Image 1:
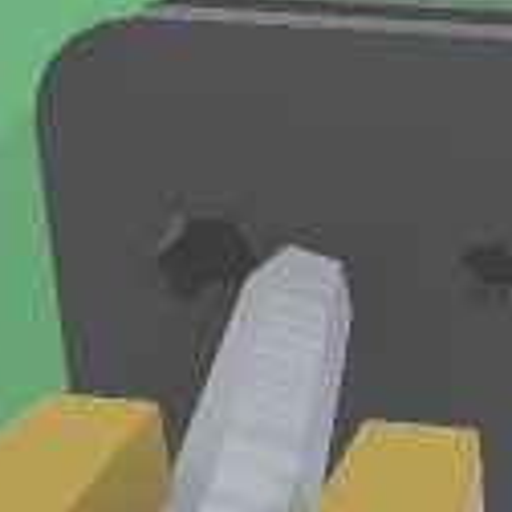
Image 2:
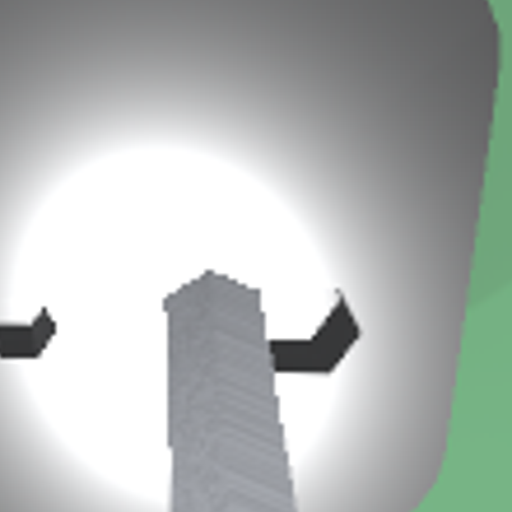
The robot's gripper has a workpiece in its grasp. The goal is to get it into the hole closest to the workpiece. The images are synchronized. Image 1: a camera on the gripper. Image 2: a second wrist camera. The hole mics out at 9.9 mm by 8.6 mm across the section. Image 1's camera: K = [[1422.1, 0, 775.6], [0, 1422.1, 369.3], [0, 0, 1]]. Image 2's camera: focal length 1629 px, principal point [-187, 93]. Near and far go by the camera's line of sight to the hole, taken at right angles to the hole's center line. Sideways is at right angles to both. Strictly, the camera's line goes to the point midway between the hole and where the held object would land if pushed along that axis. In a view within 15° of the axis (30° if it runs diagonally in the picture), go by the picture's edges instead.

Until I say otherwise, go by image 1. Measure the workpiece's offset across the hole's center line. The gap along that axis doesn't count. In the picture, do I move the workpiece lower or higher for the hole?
Move it higher in the picture.
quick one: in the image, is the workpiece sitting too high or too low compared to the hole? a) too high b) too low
b
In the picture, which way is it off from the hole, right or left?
right
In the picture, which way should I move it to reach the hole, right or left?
left
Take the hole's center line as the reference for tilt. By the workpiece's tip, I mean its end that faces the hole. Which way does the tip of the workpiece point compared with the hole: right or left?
Left
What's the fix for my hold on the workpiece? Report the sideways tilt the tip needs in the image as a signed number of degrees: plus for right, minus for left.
9°
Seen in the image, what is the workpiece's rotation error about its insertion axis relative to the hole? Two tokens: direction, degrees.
clockwise 20
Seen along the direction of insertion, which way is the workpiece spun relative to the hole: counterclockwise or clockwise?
It's spun clockwise.
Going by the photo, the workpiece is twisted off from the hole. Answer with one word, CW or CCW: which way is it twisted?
CW
